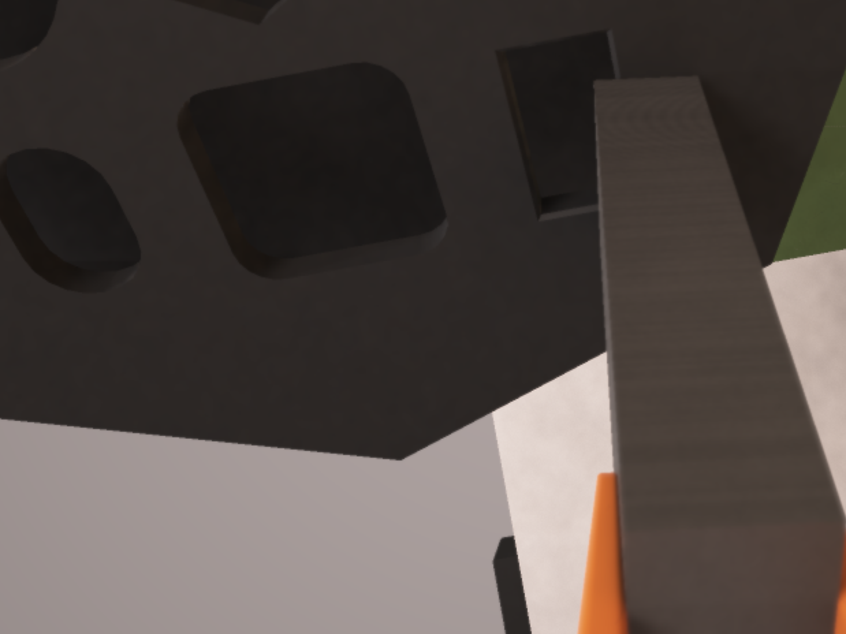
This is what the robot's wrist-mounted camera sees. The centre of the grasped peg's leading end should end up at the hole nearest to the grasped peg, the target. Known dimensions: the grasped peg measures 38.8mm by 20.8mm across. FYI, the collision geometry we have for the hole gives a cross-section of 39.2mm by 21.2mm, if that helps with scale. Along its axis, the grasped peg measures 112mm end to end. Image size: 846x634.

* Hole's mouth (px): (572, 130)
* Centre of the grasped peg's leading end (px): (646, 164)
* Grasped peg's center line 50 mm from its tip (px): (670, 305)
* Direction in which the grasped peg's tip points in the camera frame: [-0.03, -0.43, 0.90]
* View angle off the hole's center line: 28.5°
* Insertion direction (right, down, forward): [-0.06, -0.49, 0.87]
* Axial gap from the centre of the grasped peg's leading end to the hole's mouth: 2 mm
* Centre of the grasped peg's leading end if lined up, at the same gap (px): (573, 134)
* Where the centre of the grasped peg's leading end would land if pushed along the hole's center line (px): (646, 160)

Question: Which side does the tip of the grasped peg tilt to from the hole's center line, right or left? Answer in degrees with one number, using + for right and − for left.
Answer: 1.5

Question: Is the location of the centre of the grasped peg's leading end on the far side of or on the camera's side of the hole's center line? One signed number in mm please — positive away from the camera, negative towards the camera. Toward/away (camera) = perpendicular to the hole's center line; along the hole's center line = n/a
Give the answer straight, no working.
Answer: 10

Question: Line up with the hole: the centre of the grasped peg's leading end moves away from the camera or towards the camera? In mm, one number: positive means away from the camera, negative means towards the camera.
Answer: -10

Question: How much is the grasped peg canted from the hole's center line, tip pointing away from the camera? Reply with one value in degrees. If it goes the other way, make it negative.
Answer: 3.8

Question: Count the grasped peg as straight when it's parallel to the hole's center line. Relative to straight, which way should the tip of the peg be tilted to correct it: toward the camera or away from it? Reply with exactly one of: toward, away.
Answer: toward

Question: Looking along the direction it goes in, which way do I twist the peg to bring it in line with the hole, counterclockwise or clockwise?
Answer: Twist it 8.2° counterclockwise.

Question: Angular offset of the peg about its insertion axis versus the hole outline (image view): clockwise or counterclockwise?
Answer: clockwise
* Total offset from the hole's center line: 17 mm
